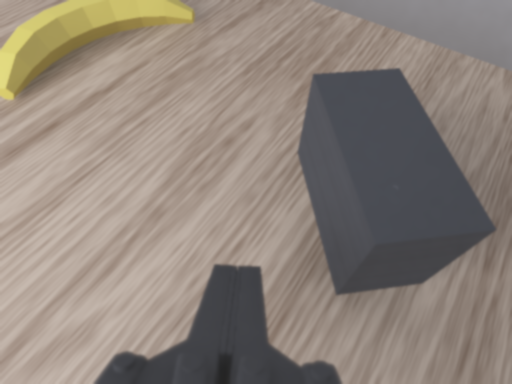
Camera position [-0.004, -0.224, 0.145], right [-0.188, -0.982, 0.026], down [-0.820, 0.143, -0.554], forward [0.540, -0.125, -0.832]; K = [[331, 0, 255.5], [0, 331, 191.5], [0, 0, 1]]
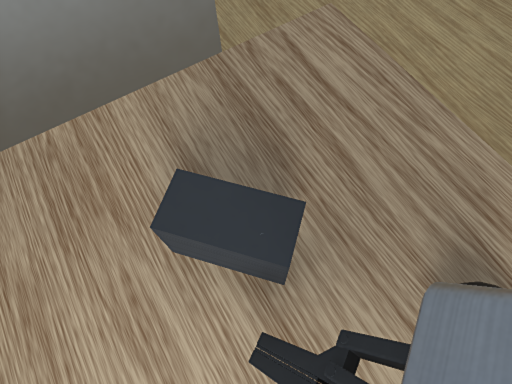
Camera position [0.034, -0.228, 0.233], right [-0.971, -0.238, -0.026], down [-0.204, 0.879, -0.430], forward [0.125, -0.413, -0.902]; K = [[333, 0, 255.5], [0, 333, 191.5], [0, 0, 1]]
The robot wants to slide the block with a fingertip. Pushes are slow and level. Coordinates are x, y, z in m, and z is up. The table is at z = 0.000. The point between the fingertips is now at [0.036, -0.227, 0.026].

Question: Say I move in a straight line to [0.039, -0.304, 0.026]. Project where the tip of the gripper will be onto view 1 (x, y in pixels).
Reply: [424, 239]

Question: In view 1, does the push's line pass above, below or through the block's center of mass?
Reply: Below it

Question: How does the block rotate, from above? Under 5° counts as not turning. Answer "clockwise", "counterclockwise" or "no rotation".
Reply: counterclockwise
